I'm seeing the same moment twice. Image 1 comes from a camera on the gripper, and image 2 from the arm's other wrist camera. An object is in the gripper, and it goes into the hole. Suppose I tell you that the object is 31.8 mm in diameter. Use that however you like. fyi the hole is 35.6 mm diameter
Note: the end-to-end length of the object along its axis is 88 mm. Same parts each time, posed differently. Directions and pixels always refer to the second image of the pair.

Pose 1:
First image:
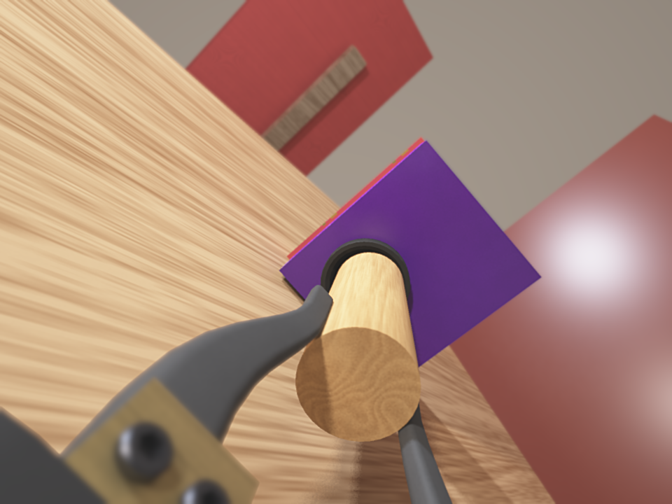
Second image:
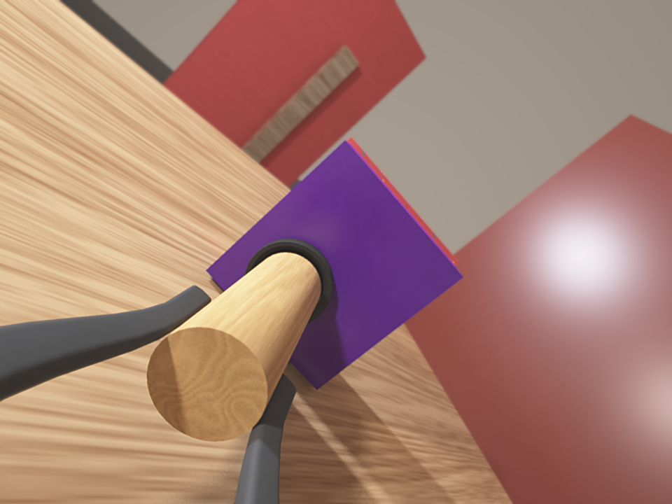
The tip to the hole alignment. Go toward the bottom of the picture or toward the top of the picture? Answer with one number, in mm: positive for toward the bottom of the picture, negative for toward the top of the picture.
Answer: 2.8
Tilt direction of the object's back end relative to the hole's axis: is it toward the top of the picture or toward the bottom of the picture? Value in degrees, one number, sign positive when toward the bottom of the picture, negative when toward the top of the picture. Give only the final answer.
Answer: 0.1
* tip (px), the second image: (287, 286)
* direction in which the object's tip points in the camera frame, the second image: [0.11, -0.20, 0.97]

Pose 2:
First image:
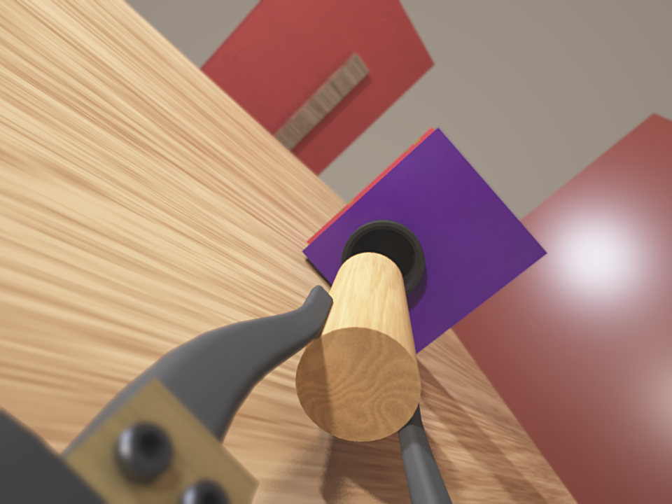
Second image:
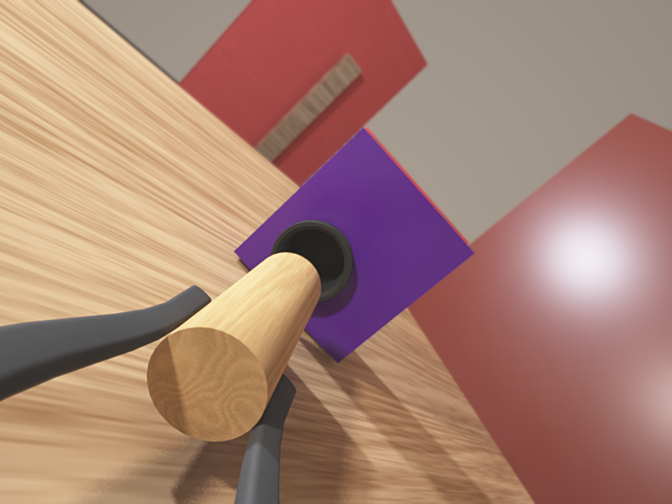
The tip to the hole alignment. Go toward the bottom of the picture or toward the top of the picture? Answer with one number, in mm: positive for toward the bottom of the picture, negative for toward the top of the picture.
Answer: -5.0
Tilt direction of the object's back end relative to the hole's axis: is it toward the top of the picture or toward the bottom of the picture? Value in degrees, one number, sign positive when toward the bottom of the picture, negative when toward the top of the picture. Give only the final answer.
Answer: 1.1
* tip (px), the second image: (287, 286)
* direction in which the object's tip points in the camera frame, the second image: [0.11, -0.20, 0.97]

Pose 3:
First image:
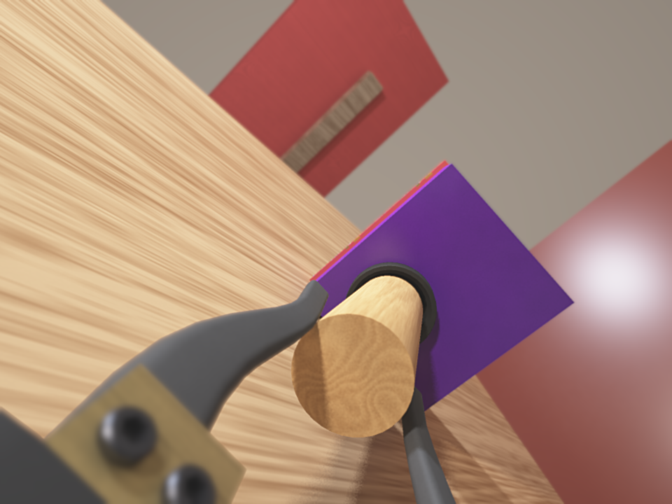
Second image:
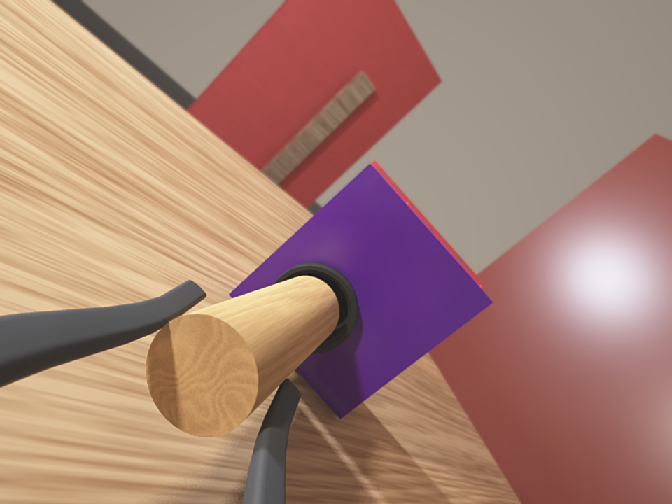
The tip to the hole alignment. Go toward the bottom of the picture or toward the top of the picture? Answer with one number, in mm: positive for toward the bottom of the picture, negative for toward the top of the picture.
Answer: 2.1
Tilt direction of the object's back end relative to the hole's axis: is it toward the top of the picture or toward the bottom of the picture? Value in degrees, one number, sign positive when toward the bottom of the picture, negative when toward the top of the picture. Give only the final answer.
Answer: -5.7
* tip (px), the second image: (306, 310)
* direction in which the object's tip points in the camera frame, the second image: [0.23, -0.05, 0.97]

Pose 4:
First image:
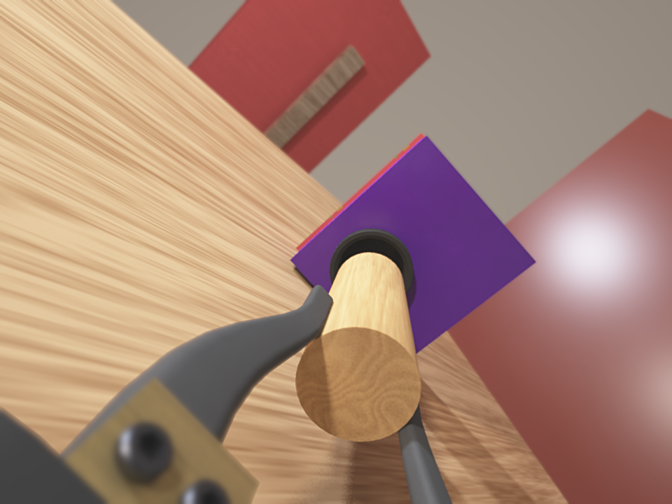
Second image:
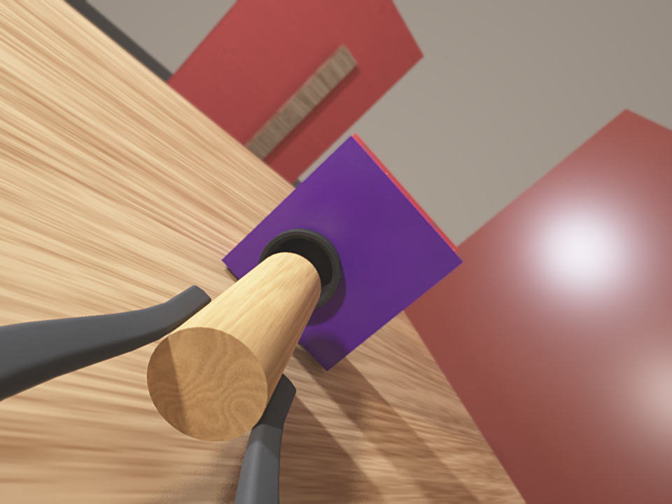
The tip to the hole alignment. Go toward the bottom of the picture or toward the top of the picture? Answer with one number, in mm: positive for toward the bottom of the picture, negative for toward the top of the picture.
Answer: 0.0
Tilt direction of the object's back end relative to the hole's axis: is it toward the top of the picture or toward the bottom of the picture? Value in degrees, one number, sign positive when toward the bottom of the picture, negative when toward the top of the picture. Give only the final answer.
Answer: 0.0
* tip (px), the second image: (287, 286)
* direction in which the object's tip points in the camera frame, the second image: [0.11, -0.20, 0.97]

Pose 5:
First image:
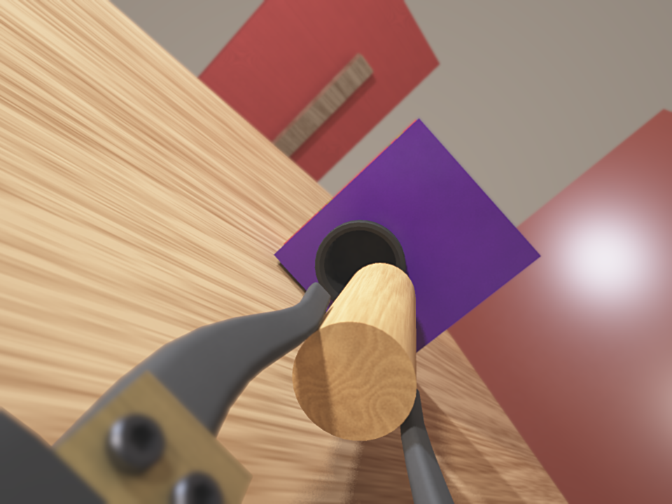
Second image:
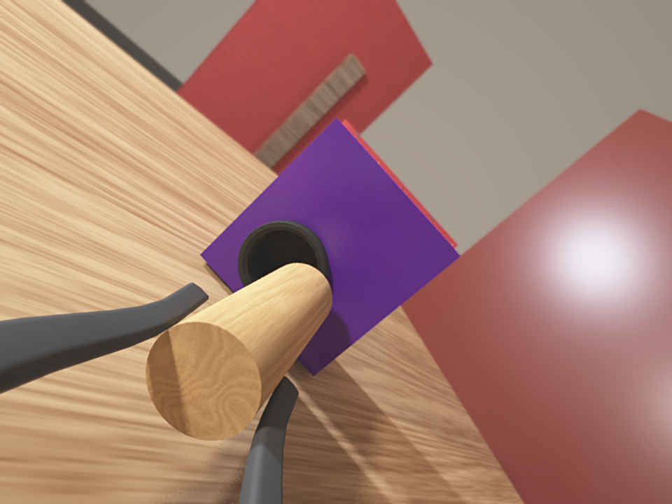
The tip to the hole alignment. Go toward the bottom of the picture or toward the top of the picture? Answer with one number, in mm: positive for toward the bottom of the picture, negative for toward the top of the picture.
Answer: -11.9
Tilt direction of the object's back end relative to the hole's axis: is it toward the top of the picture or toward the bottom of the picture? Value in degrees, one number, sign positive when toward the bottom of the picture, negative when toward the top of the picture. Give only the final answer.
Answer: -2.5
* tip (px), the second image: (298, 297)
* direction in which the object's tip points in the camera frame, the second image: [0.18, -0.14, 0.97]
